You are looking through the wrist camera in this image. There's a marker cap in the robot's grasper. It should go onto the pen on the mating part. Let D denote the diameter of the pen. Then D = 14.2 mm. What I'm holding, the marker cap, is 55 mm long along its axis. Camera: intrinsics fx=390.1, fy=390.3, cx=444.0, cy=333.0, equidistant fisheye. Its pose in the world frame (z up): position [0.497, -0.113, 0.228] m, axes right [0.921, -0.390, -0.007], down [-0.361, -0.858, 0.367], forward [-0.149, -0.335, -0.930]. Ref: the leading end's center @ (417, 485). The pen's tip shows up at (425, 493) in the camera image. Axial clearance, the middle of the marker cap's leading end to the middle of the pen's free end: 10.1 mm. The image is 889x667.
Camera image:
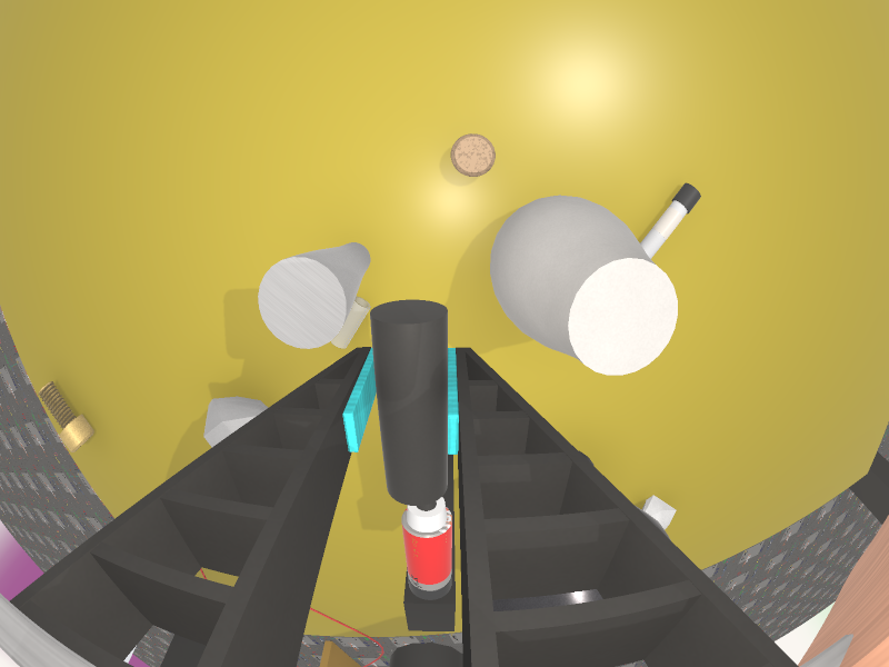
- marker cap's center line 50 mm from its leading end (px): (409, 331)
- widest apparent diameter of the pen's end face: 13 px
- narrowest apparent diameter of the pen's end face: 9 px
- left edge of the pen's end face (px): (419, 494)
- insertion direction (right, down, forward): [0.00, 0.93, 0.37]
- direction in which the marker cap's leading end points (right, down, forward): [0.00, 0.93, 0.37]
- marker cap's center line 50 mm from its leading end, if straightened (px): (409, 331)
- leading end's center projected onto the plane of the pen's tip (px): (418, 507)
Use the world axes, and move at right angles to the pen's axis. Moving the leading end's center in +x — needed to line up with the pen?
yes
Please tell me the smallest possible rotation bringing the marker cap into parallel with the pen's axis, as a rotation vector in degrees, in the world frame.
[0, 0, 0]
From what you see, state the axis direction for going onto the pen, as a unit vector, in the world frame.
[-0.39, -0.92, 0.00]
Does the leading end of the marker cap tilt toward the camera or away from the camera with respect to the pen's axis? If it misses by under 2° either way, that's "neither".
neither
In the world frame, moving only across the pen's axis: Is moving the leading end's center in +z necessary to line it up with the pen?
no
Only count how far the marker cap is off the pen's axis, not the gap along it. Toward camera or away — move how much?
6.1 mm away from the camera.
